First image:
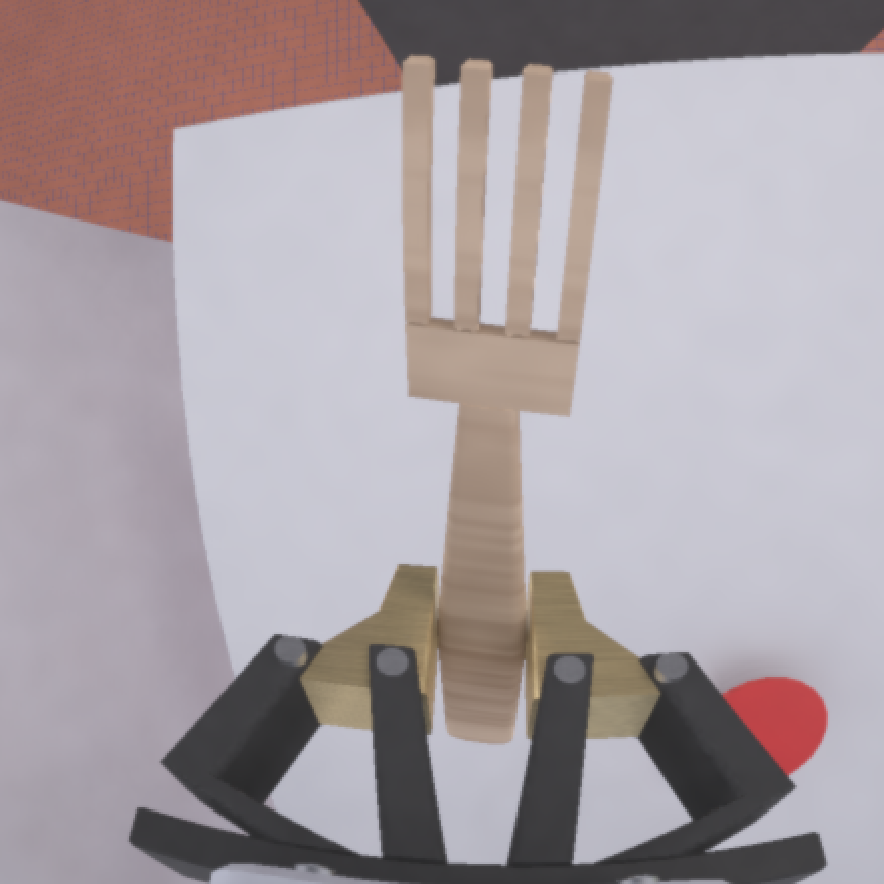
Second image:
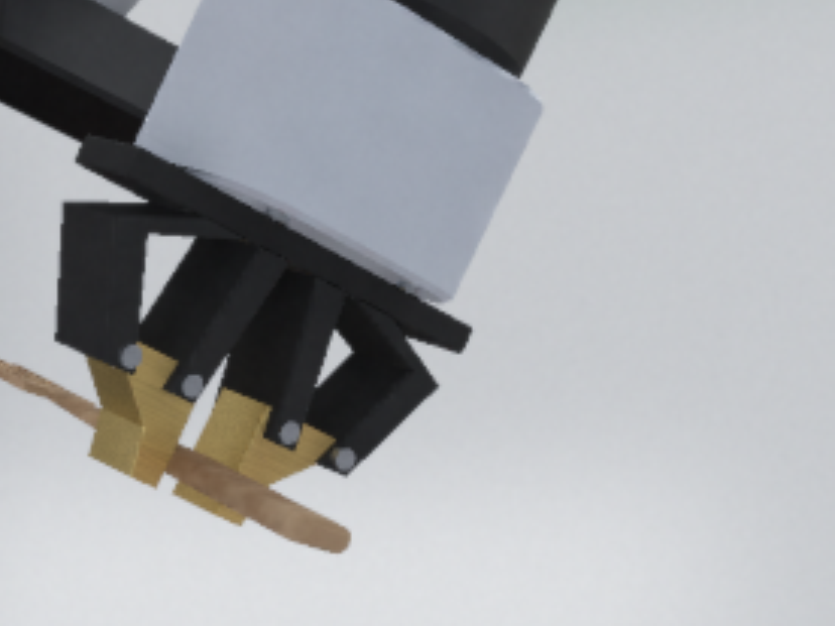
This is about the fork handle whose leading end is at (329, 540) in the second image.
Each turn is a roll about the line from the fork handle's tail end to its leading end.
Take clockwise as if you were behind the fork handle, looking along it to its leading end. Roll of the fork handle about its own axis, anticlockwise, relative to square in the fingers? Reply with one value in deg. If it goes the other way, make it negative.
-6
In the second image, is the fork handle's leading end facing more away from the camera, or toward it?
Toward
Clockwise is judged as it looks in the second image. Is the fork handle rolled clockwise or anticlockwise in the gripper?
Anticlockwise
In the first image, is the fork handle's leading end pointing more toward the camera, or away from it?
Away
